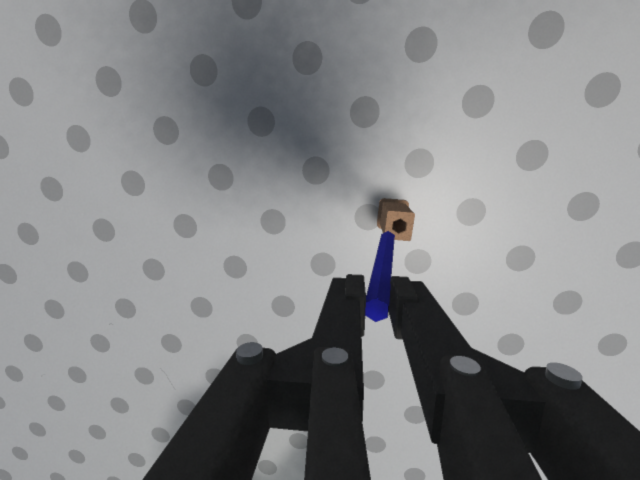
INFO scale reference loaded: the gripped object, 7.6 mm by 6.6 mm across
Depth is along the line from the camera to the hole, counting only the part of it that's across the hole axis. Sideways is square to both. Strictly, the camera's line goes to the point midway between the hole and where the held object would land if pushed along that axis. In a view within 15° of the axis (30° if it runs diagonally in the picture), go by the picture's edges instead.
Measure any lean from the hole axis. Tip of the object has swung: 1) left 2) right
2
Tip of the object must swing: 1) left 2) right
1
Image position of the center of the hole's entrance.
(399, 226)
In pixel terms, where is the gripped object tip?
(387, 238)
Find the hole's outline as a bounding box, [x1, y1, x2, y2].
[392, 219, 406, 233]
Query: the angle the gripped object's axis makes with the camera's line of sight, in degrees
16°
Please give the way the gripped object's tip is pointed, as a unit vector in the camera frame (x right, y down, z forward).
[0.25, -0.28, 0.93]
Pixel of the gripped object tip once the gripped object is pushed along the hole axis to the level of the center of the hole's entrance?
(383, 226)
